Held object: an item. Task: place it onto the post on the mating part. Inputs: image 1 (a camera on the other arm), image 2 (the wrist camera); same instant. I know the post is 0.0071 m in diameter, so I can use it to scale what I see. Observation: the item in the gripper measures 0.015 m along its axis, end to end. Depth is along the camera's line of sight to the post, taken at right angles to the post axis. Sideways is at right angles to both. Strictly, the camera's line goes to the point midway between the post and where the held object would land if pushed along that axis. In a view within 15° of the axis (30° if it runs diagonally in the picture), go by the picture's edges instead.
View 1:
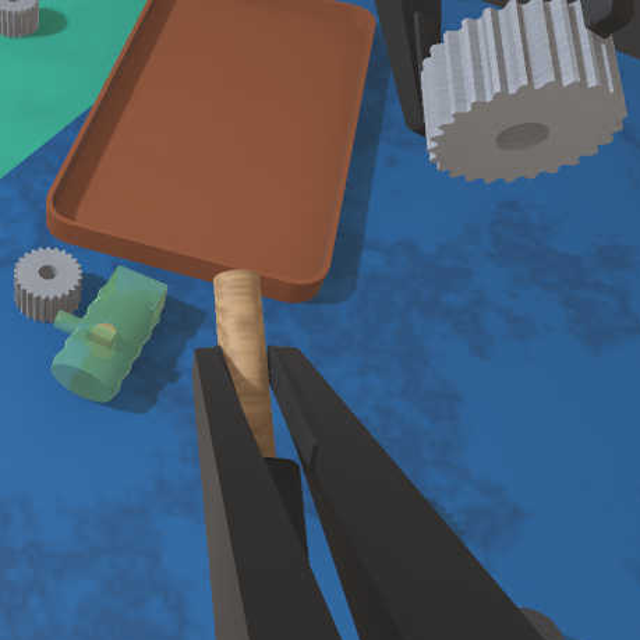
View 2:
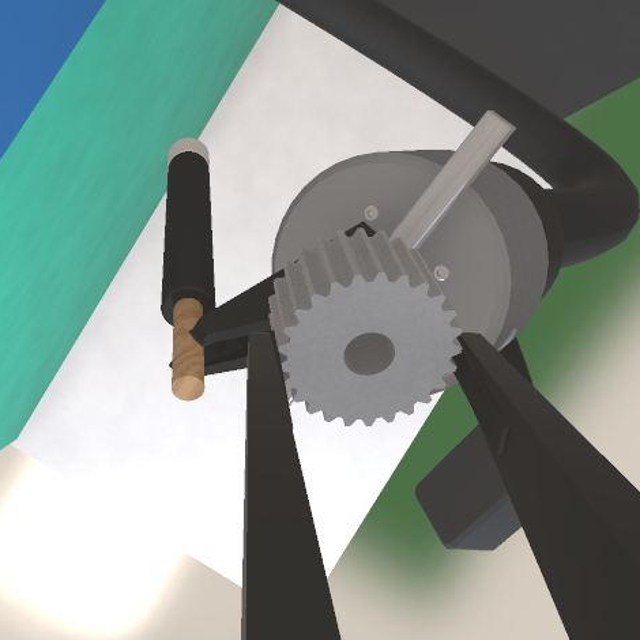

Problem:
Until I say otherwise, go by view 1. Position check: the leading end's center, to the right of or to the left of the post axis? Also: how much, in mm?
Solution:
Right, 43.6 mm
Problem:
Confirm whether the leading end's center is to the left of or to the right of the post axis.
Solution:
Right
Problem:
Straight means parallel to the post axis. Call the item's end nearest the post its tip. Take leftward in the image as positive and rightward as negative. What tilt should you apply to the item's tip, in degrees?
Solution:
-4°
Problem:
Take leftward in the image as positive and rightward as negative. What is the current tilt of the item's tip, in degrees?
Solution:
4°
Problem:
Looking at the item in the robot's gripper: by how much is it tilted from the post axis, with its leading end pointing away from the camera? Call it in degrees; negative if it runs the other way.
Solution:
-5
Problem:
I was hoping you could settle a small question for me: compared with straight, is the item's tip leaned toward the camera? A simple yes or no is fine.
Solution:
Yes
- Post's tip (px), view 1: [236, 278]
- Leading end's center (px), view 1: [522, 137]
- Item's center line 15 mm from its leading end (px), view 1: [511, 58]
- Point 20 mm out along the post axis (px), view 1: [227, 164]
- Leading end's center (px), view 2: [350, 303]
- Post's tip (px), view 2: [188, 388]
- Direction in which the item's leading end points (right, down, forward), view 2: [0.01, -0.51, 0.86]
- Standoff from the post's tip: 20.3 mm
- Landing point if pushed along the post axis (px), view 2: [332, 240]
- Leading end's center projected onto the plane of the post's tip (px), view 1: [547, 257]
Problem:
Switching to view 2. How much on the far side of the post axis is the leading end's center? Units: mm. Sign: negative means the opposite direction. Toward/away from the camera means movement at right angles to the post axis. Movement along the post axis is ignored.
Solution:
-32.3
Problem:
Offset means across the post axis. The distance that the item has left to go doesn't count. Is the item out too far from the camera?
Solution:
No
